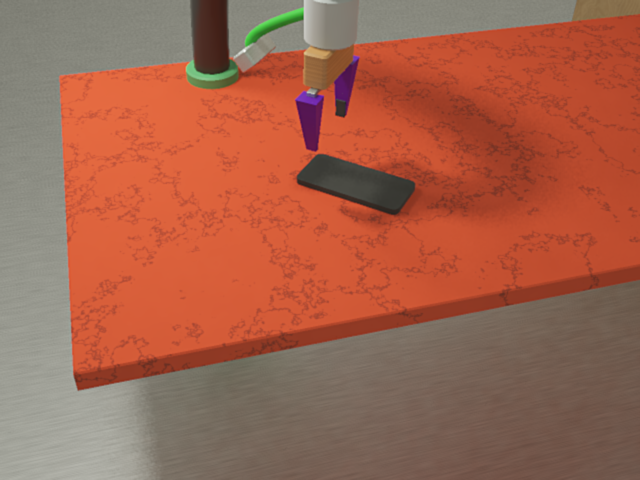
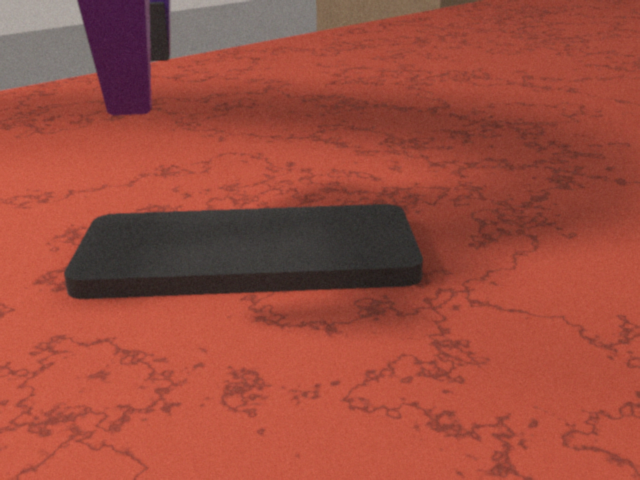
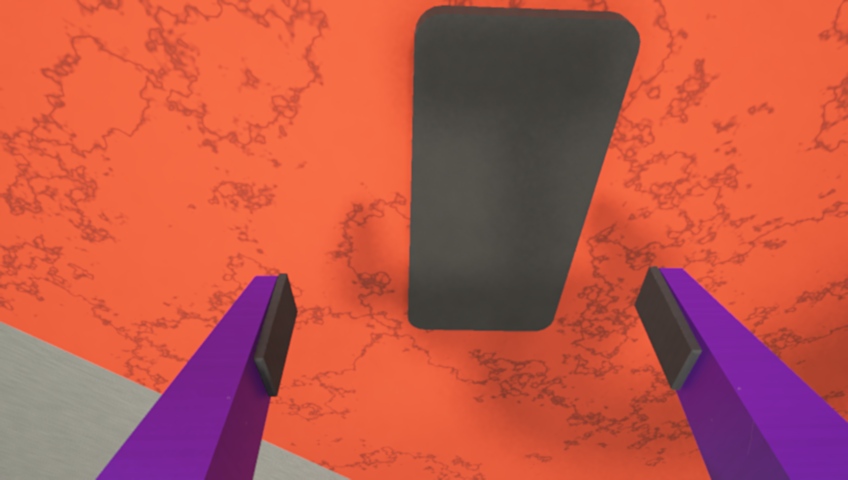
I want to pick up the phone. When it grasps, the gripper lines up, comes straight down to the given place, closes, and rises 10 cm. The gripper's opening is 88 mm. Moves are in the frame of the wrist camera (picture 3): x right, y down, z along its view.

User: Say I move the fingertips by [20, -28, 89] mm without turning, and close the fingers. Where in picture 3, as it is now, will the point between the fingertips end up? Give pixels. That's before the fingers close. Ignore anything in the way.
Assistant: [495, 203]

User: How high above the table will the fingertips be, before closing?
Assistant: 4 mm

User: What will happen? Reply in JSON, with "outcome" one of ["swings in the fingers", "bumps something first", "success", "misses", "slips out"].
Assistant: {"outcome": "success"}
